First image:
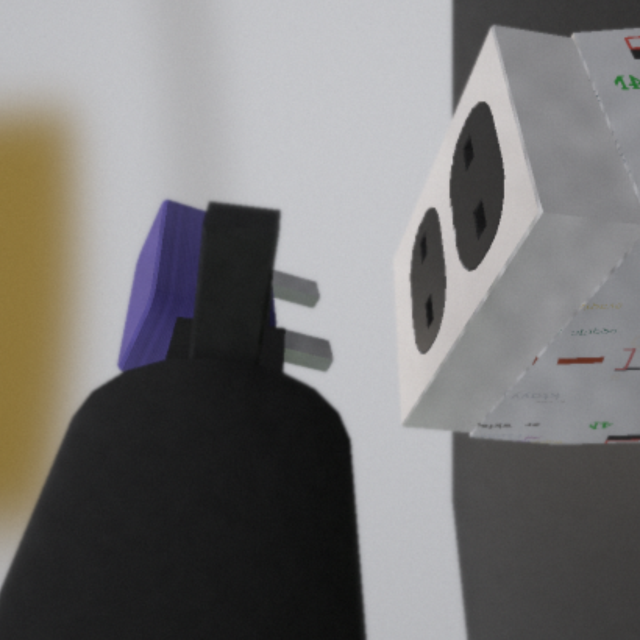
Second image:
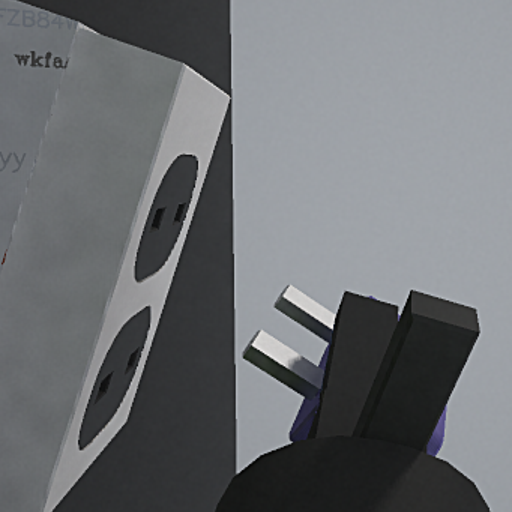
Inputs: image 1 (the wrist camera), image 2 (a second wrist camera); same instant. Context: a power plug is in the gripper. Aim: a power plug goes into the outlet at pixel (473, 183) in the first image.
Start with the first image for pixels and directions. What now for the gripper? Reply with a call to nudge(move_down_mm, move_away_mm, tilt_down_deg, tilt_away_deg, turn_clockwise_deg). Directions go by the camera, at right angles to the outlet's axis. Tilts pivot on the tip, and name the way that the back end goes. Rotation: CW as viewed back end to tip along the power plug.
nudge(-38.9, -10.5, 10, 15, 21)
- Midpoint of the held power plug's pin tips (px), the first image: (322, 324)
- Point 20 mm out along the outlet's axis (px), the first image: (396, 173)
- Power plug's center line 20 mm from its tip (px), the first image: (248, 304)
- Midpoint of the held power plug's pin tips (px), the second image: (266, 316)
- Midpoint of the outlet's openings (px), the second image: (118, 373)
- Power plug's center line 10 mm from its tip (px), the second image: (302, 340)
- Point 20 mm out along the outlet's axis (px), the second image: (195, 392)
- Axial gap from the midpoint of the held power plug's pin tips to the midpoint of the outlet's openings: 32.5 mm
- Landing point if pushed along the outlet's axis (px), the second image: (123, 277)
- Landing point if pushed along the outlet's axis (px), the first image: (447, 337)
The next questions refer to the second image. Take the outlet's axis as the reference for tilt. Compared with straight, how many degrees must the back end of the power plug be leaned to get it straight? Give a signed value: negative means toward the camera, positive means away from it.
-5°
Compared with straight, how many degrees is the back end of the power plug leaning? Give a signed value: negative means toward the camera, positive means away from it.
+5°
